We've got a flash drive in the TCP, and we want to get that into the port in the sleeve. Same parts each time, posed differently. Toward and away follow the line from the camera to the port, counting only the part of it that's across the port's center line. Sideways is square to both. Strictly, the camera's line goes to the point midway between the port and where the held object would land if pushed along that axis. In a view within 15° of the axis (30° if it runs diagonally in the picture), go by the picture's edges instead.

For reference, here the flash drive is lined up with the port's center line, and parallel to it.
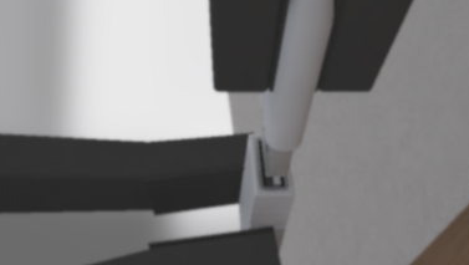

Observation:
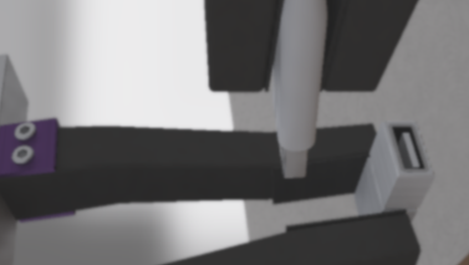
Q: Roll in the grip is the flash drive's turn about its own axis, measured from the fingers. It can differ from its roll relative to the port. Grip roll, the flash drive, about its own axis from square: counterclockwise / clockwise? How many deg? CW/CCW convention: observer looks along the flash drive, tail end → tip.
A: 0 deg
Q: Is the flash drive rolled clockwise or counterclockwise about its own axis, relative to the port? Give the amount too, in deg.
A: 0 deg
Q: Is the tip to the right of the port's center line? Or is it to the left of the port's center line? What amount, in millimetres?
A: 23.0 mm left
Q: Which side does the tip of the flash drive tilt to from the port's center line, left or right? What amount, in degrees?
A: 5 deg right
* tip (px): [291, 154]
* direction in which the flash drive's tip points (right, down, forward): [0.10, 0.66, 0.75]

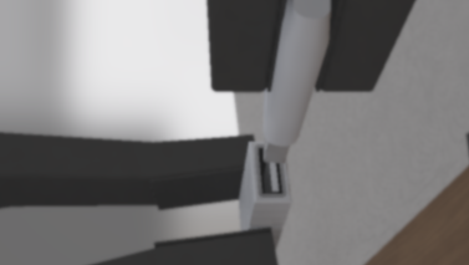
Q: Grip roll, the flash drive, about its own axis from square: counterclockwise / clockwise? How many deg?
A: 6 deg clockwise
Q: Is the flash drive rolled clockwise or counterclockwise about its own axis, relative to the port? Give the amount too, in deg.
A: 6 deg clockwise
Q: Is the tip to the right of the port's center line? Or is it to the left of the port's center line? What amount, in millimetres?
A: 0.7 mm left
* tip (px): [274, 138]
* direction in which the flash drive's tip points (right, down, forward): [0.02, 0.52, 0.85]

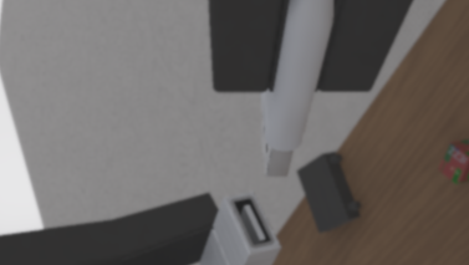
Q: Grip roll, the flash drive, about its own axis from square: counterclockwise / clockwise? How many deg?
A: 0 deg
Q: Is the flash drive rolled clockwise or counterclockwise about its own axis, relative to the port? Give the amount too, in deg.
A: 19 deg clockwise
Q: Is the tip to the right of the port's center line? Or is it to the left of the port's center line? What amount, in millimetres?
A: 1.7 mm left
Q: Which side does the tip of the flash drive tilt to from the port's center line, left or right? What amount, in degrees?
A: 7 deg right
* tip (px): [273, 153]
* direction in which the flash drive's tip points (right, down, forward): [0.00, 0.65, 0.76]

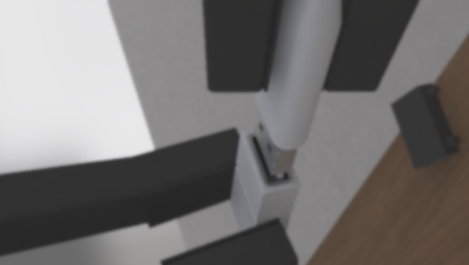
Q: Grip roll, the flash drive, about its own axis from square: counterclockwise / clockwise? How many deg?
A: 13 deg counterclockwise
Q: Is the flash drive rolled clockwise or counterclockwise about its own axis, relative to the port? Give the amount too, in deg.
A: 0 deg
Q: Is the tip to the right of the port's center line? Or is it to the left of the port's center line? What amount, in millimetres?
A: 0.1 mm right
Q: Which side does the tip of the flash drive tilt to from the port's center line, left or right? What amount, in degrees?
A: 0 deg
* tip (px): [272, 150]
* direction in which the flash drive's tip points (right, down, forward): [-0.01, 0.62, 0.78]

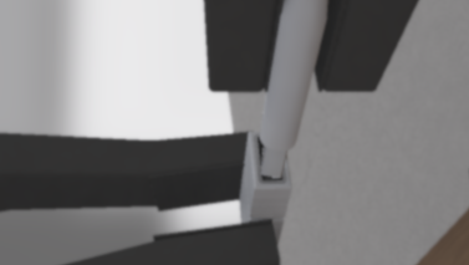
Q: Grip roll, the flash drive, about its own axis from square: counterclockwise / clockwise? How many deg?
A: 12 deg clockwise
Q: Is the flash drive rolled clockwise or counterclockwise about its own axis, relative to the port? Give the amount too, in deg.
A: 12 deg clockwise
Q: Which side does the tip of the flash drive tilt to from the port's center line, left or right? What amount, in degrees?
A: 0 deg
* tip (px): [273, 153]
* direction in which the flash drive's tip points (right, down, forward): [0.00, 0.65, 0.76]

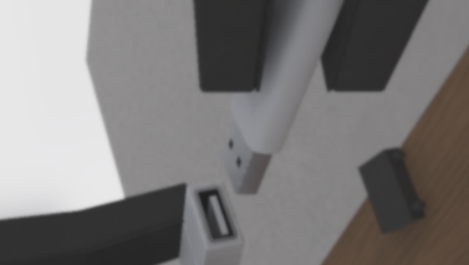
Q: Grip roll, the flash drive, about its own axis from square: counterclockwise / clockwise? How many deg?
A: 13 deg counterclockwise
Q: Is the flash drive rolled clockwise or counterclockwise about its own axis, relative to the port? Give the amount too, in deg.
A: 3 deg clockwise
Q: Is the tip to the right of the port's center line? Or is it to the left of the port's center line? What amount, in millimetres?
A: 3.0 mm right
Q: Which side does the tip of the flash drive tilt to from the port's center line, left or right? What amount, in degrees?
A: 7 deg left
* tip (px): [237, 174]
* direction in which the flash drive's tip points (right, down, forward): [-0.23, 0.81, 0.53]

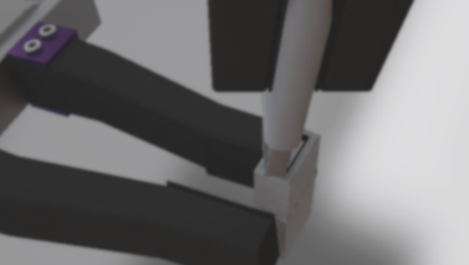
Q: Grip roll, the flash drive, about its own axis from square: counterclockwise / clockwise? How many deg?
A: 3 deg clockwise
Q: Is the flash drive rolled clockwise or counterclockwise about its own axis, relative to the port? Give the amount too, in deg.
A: 30 deg counterclockwise
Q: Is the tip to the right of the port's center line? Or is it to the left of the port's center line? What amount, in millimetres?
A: 3.2 mm left
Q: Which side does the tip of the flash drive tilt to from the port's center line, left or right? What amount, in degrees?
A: 5 deg left
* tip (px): [273, 153]
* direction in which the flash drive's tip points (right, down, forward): [0.00, 0.65, 0.76]
